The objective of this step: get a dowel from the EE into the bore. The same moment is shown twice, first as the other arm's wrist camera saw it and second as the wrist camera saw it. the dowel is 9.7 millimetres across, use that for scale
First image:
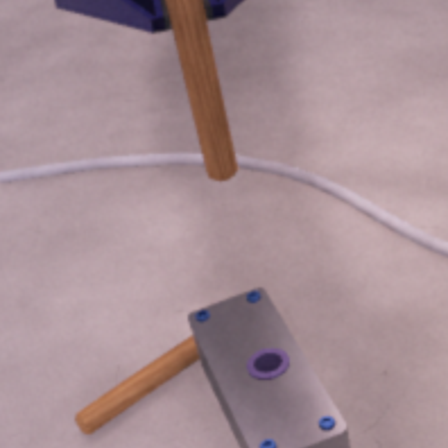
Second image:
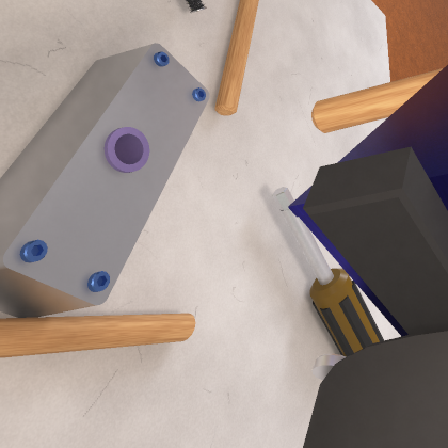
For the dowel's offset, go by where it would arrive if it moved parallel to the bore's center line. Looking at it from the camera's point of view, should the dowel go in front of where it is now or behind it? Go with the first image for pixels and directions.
front

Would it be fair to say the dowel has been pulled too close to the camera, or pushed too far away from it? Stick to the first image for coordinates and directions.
pushed

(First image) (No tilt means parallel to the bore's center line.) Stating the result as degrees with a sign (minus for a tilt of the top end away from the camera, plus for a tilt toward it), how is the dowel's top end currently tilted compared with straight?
+3°

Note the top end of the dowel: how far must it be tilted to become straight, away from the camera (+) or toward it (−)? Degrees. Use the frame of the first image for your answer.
3°
